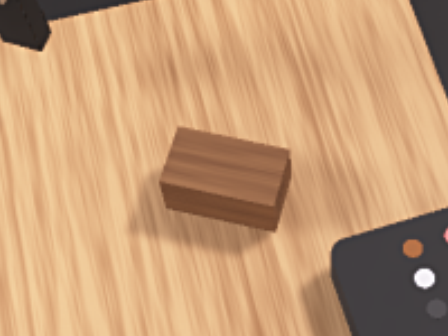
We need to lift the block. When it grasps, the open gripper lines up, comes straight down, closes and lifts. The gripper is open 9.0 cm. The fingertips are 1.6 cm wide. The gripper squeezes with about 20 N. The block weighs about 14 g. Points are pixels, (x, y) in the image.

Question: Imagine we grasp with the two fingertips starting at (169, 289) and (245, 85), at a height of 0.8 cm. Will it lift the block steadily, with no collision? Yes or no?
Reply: Yes
